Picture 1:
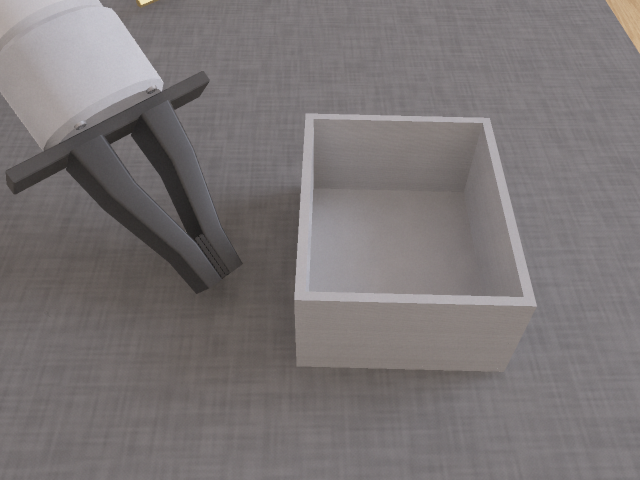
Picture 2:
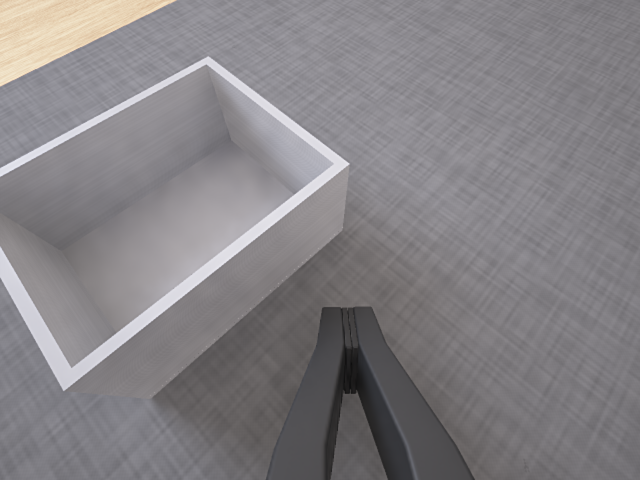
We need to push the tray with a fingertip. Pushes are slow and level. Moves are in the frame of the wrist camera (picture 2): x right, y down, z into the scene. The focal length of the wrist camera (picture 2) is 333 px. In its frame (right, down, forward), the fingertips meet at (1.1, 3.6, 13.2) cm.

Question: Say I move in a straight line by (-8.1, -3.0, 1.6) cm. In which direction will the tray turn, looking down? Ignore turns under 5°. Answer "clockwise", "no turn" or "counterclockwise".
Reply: clockwise
